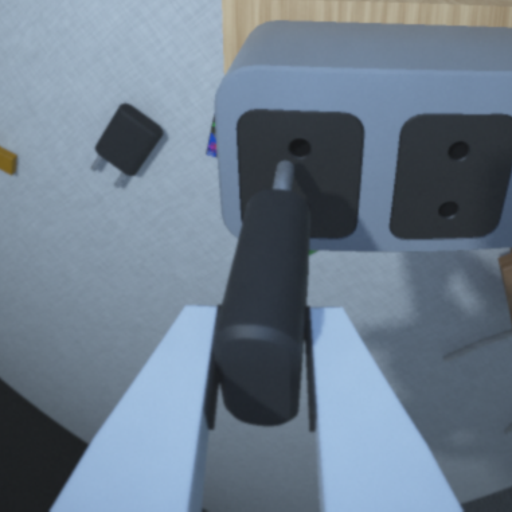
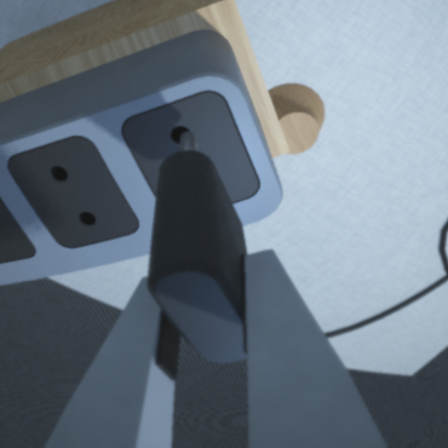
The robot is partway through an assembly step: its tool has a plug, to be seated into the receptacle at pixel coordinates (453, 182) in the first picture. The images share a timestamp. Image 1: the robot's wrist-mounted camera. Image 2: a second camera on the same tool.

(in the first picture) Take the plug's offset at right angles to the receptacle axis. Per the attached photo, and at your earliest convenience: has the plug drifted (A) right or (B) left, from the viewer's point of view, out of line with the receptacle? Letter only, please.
B
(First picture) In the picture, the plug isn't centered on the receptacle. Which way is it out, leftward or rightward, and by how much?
Leftward, 44.2 mm
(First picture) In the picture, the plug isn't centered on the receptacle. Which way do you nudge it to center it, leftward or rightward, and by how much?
Rightward, 44.2 mm
